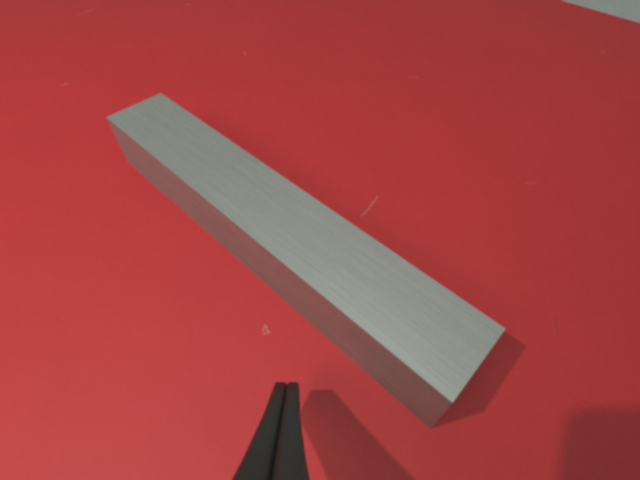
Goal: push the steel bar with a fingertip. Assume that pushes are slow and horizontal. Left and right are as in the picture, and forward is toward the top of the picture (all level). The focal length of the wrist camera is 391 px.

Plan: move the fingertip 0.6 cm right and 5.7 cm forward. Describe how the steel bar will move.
It slides, and turns counterclockwise by about 10° (seen from above).

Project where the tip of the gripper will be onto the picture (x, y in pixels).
[310, 253]

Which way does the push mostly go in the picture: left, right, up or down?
up

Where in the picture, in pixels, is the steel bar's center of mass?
[264, 222]
